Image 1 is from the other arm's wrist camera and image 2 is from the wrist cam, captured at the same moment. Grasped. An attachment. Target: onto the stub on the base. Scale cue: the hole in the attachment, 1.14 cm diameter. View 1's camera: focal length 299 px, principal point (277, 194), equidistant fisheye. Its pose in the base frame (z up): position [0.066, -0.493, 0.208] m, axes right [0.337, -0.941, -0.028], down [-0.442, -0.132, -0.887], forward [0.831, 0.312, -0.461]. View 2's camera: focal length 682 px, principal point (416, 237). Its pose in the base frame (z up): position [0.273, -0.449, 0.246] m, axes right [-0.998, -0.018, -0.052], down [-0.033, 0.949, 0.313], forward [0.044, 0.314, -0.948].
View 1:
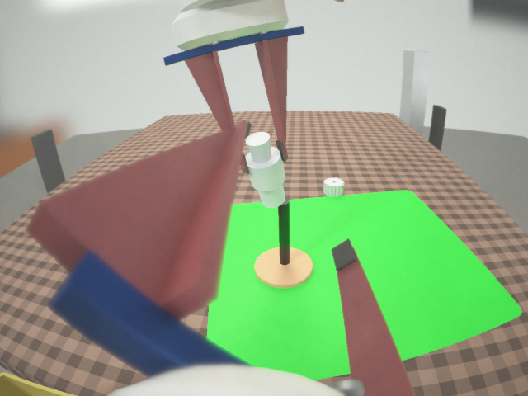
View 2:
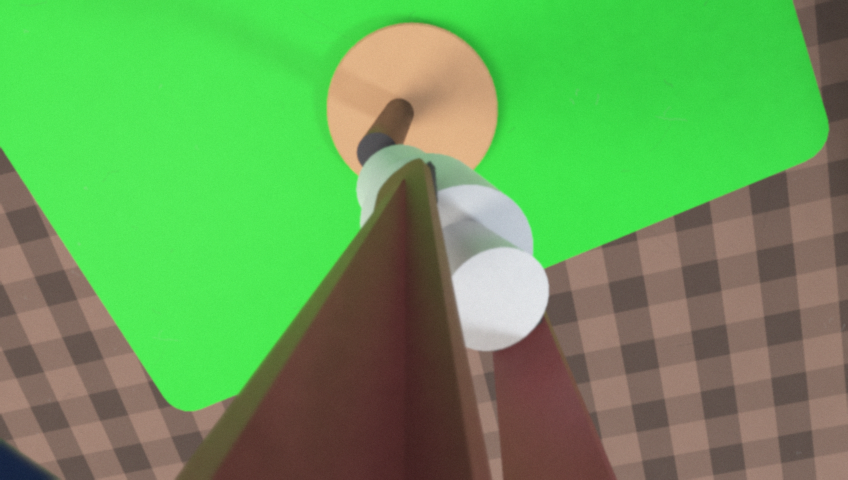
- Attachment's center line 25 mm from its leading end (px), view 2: (426, 219)
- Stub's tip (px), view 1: (283, 201)
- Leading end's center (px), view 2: (398, 186)

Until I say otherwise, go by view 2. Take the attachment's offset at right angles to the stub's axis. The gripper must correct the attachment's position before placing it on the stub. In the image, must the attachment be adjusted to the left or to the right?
To the left
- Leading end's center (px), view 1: (273, 199)
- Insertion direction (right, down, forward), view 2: [0.05, -0.31, 0.95]
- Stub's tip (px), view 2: (377, 153)
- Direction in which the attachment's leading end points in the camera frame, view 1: [0.18, 0.71, 0.68]
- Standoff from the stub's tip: 4.2 mm

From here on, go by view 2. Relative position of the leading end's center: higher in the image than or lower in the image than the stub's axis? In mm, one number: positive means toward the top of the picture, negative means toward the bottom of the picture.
-7.6

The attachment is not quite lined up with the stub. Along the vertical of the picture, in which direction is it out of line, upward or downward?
Downward
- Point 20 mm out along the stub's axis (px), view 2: (367, 170)
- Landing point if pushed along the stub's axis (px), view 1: (273, 203)

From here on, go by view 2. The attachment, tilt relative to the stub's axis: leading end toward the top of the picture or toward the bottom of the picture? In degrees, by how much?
2.9 degrees up
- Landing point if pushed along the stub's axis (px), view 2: (400, 182)
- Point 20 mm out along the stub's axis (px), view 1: (283, 181)
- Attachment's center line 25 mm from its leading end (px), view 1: (268, 178)

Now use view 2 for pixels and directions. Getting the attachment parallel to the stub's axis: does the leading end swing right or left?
Right

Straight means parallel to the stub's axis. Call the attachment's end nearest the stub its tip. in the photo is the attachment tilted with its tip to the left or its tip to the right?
left
